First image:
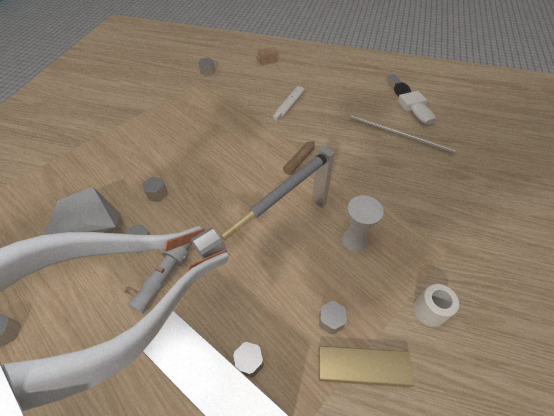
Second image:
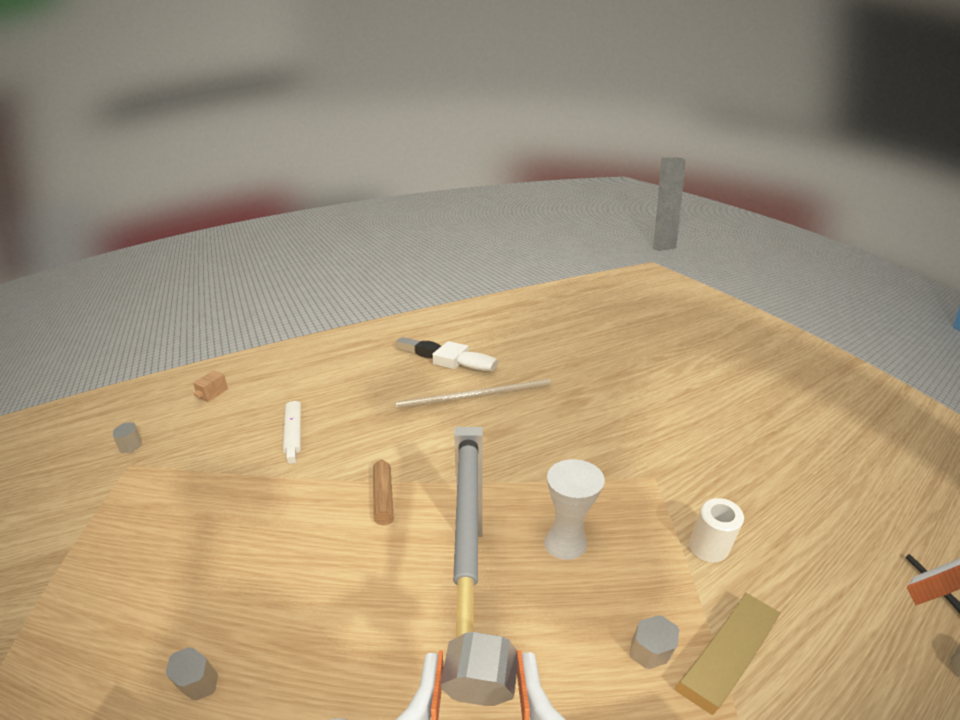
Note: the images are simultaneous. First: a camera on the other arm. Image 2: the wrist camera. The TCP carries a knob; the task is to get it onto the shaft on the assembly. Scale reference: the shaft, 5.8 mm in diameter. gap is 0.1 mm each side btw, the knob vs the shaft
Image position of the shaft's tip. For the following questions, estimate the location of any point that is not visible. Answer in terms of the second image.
[464, 650]
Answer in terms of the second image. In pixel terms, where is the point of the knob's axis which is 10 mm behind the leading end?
[479, 677]
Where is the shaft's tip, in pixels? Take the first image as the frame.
[222, 237]
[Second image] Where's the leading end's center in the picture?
[483, 648]
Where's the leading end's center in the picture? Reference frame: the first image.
[218, 239]
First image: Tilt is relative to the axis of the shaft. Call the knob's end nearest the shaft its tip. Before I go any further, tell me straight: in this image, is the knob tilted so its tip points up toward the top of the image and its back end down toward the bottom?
No
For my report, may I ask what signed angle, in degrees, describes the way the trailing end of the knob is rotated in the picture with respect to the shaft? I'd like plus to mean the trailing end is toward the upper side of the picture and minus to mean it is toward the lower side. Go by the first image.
+6°
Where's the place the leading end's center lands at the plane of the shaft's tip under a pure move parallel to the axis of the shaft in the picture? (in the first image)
[225, 233]
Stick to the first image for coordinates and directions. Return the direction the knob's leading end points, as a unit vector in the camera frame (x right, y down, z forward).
[0.80, -0.51, 0.33]
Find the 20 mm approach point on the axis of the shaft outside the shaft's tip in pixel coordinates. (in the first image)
[199, 255]
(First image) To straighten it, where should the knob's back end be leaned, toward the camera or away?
It should be leaned toward the camera.
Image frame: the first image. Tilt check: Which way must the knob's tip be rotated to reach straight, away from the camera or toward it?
The tip must be rotated 5° away from the camera.
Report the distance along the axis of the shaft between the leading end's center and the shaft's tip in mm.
5.9 mm
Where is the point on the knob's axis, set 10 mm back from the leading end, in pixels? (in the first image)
[205, 247]
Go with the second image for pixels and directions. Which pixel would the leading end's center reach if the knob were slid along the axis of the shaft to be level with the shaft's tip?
[483, 632]
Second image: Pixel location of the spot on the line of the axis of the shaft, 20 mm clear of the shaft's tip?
[463, 704]
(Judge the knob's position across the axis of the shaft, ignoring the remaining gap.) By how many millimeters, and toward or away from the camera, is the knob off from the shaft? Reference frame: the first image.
13.5 mm toward the camera.
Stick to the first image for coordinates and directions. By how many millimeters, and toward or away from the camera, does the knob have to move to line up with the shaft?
13.5 mm away from the camera.
